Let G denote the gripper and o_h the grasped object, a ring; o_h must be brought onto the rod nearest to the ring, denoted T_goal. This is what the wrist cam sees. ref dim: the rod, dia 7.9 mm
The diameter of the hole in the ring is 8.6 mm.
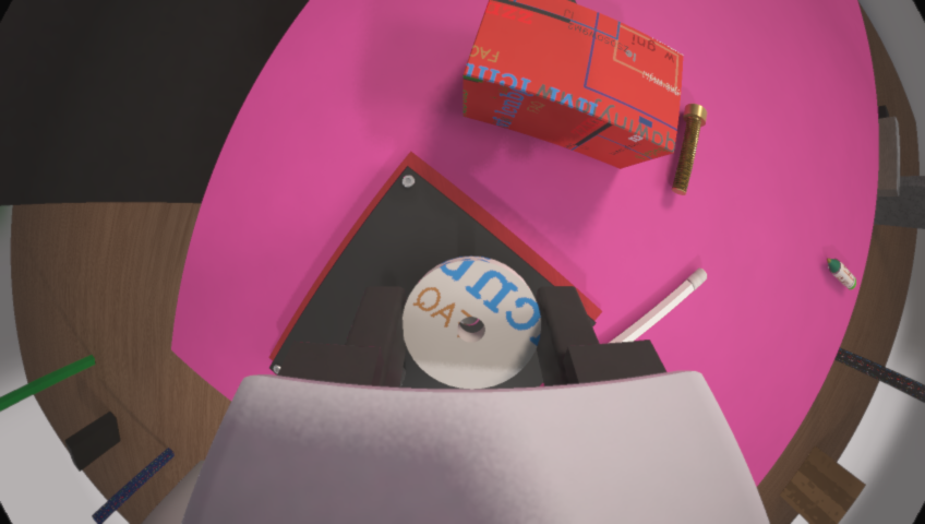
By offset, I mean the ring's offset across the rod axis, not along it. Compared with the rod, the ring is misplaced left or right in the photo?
Right

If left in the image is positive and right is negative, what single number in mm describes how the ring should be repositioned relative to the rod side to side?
+1 mm

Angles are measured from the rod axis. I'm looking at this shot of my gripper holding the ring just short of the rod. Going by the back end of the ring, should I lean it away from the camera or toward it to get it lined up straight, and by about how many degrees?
Toward the camera, 2.7°

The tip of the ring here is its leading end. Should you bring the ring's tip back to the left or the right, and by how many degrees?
The left, 3.4°
